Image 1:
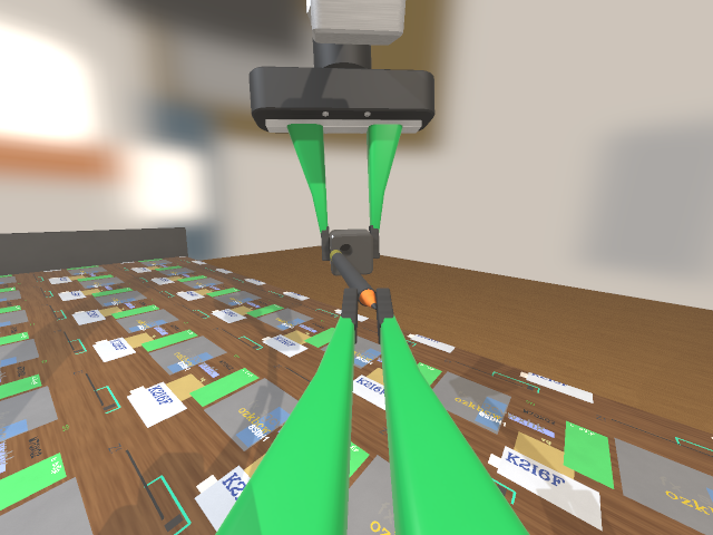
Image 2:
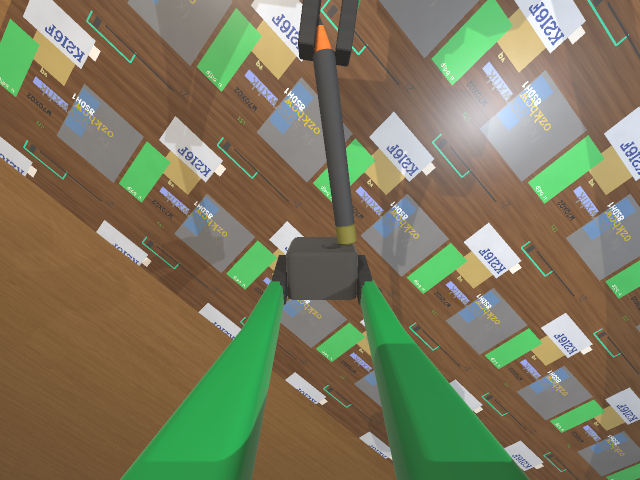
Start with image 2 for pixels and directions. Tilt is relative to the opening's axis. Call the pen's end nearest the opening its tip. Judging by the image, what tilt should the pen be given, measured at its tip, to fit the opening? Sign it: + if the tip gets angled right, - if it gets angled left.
-8°
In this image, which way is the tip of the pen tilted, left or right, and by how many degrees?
Right, 8 degrees
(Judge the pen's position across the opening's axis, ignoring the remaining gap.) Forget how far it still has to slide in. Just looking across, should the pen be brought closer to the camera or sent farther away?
closer
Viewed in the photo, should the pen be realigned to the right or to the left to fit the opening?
Left
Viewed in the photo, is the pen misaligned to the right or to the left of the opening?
Right
